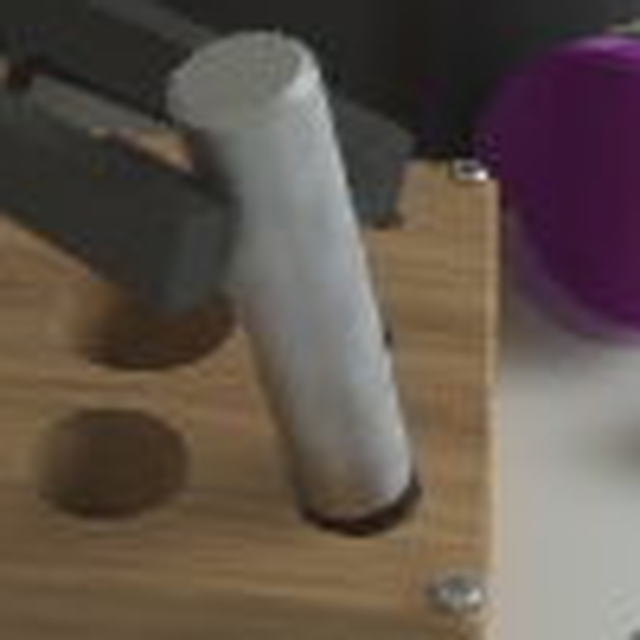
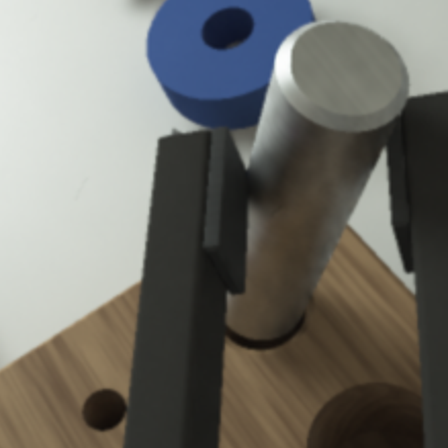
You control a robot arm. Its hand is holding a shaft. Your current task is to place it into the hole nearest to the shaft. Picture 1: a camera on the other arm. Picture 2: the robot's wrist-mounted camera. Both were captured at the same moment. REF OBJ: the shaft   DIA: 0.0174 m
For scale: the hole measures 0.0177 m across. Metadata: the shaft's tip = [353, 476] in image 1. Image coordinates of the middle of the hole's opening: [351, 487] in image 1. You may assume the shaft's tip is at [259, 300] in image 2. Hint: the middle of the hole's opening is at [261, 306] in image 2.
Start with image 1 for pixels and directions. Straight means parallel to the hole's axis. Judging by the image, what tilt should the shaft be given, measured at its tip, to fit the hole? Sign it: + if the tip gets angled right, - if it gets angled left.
-14°

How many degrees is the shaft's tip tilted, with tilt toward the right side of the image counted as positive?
14°

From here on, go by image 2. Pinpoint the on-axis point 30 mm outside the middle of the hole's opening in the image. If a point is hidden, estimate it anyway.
[236, 224]

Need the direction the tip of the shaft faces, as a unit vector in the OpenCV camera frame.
[-0.12, 0.53, 0.84]

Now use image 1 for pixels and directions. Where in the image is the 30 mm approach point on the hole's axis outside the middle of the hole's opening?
[370, 327]

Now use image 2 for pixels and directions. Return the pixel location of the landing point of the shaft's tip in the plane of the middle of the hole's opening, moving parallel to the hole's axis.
[260, 305]

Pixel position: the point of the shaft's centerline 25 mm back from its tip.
[280, 244]

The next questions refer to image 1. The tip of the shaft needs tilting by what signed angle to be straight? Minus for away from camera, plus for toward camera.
+11°

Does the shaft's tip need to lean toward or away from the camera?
It needs to lean toward the camera.

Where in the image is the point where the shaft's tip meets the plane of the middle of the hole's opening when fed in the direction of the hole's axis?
[352, 487]
